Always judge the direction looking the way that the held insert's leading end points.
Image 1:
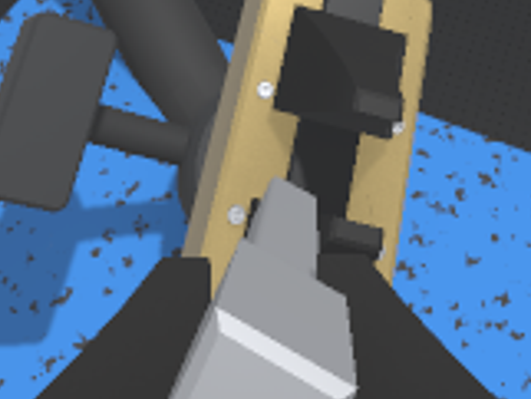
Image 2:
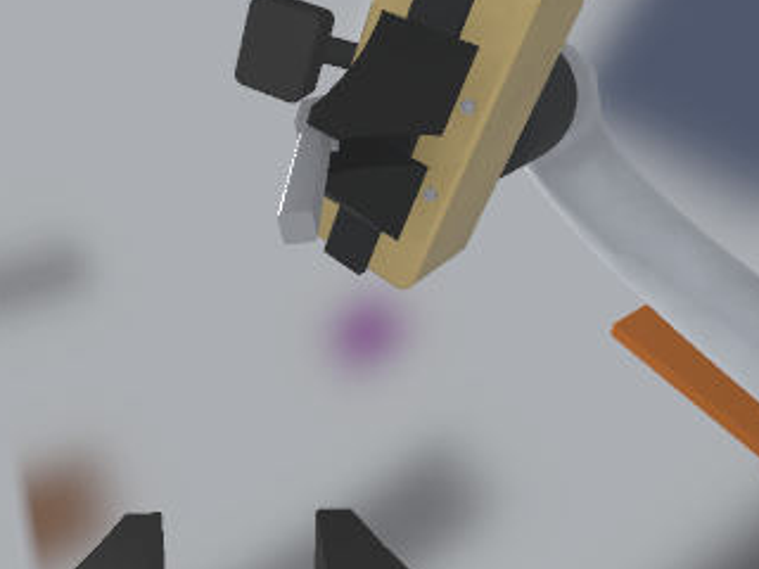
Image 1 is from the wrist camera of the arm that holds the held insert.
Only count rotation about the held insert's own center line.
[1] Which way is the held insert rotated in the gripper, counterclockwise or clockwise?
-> Clockwise
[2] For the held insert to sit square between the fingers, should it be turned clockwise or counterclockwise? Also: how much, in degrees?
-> Counterclockwise, 27°
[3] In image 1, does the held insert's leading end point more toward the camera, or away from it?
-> Away
